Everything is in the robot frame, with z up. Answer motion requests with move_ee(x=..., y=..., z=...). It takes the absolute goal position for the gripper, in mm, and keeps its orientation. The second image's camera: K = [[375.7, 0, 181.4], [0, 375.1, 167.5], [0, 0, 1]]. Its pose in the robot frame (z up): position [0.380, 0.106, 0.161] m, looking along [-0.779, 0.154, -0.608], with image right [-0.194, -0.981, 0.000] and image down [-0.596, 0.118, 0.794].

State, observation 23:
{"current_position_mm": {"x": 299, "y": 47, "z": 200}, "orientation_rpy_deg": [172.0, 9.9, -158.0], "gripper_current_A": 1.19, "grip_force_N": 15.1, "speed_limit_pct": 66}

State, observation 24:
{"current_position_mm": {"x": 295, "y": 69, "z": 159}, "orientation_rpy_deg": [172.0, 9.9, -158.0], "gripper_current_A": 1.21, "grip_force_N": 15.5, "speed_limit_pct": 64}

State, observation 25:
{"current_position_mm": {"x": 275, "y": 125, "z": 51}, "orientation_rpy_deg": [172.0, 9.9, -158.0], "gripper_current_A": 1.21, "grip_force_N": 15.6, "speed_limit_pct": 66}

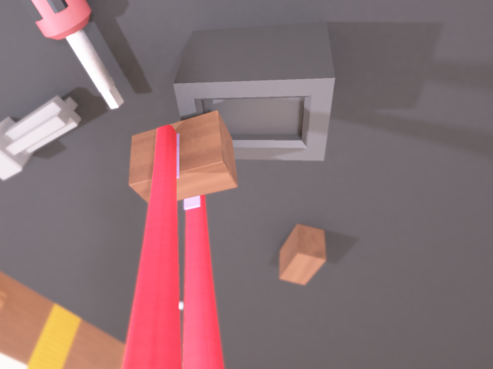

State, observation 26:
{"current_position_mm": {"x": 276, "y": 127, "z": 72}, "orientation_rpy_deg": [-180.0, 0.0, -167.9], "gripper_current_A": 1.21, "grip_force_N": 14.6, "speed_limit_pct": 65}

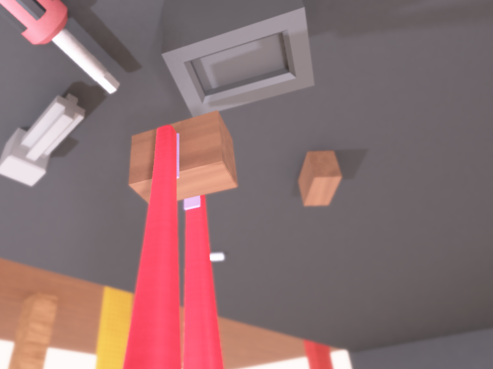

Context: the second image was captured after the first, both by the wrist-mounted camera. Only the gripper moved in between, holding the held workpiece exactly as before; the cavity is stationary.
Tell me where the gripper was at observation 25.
{"x": 275, "y": 125, "z": 51}
